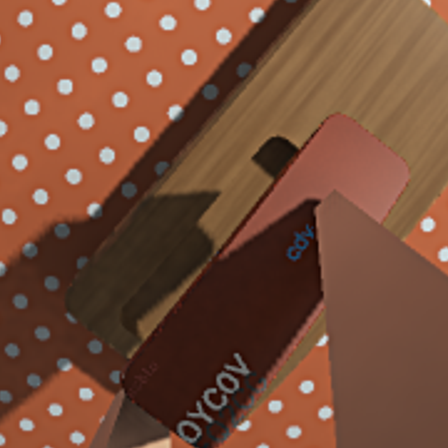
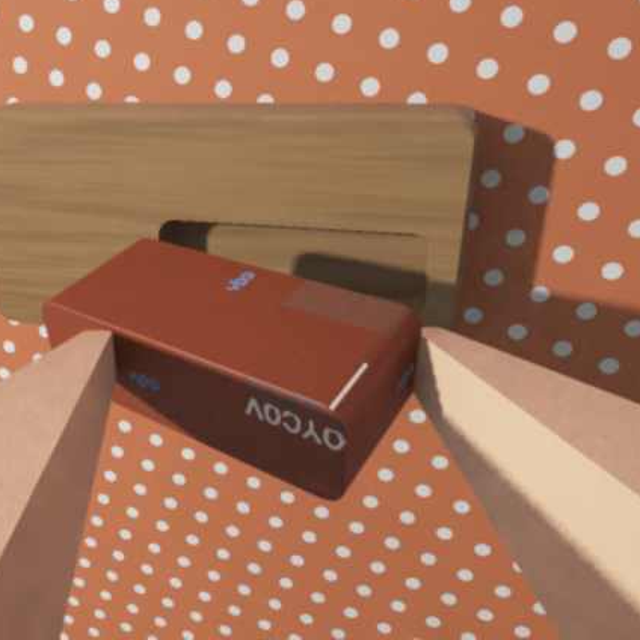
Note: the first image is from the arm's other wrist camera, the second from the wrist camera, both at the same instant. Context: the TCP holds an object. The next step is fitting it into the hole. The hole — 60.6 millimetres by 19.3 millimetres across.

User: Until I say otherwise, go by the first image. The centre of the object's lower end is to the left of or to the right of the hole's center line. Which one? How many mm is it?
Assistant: 2.0 mm right
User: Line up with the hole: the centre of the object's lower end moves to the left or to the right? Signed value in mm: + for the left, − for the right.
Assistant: 2.0
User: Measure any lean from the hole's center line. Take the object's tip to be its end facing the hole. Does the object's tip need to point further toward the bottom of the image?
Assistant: No
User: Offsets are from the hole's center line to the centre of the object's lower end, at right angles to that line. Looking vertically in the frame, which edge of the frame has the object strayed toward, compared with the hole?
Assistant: The bottom edge
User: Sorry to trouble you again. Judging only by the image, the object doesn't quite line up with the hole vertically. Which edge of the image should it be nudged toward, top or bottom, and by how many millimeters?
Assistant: Top, 1.8 mm
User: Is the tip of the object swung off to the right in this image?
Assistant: No.
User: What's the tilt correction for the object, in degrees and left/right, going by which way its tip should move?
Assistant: 6.1° right
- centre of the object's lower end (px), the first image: (244, 291)
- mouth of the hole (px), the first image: (224, 251)
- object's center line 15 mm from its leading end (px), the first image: (262, 282)
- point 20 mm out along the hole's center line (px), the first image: (231, 272)
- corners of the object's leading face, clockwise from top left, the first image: (294, 153), (361, 206), (188, 440), (111, 380)
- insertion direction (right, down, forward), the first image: [-0.09, 0.05, 1.00]
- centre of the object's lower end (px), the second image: (262, 308)
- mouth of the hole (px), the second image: (286, 266)
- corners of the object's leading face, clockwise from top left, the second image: (135, 233), (424, 309), (416, 399), (147, 308)
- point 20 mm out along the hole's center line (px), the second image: (270, 302)
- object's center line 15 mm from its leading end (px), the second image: (216, 350)
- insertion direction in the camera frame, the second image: [0.31, -0.38, 0.87]
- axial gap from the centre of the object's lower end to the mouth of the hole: 28.9 mm
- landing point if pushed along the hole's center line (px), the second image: (286, 255)
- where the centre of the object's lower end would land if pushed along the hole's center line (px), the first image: (232, 259)
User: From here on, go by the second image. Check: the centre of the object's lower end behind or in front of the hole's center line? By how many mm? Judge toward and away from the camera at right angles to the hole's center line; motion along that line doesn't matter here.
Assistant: 2.5 mm in front
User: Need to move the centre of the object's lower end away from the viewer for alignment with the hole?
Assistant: yes
